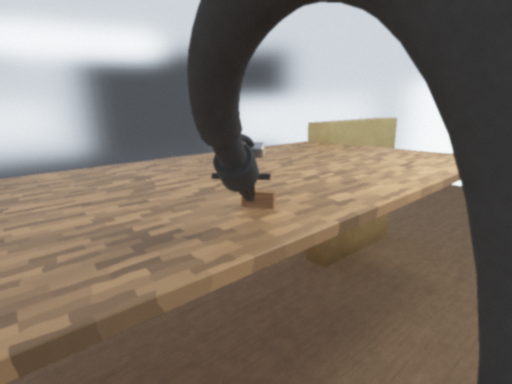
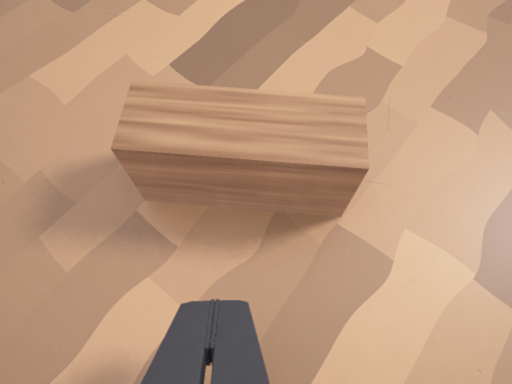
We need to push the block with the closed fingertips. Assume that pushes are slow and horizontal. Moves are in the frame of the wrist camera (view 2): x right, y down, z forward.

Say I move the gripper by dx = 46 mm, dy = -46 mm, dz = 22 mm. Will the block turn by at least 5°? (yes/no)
yes
